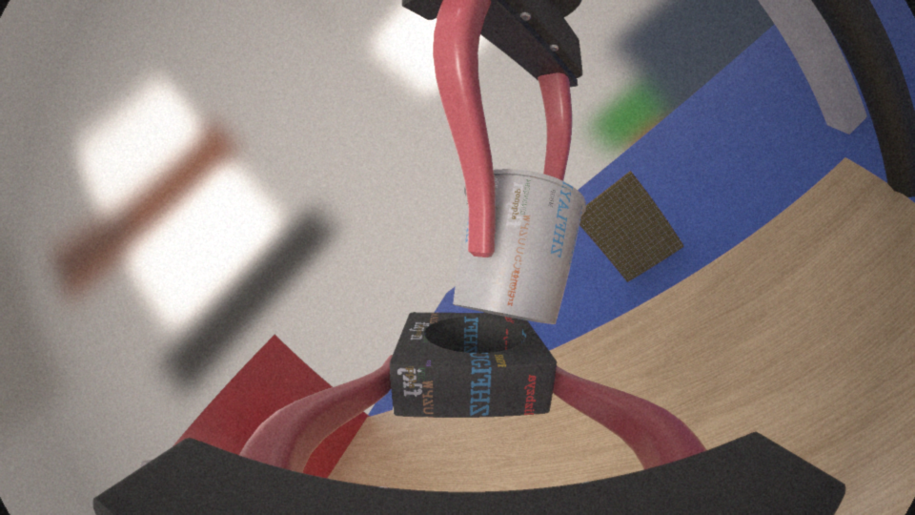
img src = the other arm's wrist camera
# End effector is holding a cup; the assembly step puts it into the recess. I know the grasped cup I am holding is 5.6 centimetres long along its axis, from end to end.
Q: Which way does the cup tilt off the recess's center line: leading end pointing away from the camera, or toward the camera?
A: toward
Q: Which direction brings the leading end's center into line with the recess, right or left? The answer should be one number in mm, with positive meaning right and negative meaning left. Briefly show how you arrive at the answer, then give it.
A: Leading end at (504, 314), recess at (475, 332)
Gap along the axis ≈ 11.7 mm
Pushed straight in, it lands at (502, 339)
Its miss has a component of 27.7 px right
Scale that way ≈ 2.15 px/mm
Offset = 27.7 / 2.15 = 12.9 mm
Answer: -12.9
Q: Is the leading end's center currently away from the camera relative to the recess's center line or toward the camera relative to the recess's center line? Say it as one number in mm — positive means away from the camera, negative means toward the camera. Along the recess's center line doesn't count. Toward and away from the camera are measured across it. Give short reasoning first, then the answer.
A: Leading end at (504, 314), recess at (475, 332)
Gap along the axis ≈ 11.7 mm
Pushed straight in, it lands at (502, 339)
Its miss has a component of 6.3 px toward the camera
Scale that way ≈ 0.77 px/mm
Offset = 6.3 / 0.77 = 8.2 mm
Answer: -8.2
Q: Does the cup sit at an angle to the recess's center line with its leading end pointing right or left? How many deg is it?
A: 9 degrees left
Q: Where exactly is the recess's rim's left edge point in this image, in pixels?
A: (425, 329)
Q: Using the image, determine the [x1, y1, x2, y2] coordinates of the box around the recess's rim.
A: [424, 316, 526, 352]
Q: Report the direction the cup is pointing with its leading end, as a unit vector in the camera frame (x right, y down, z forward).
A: [-0.21, 0.96, -0.17]
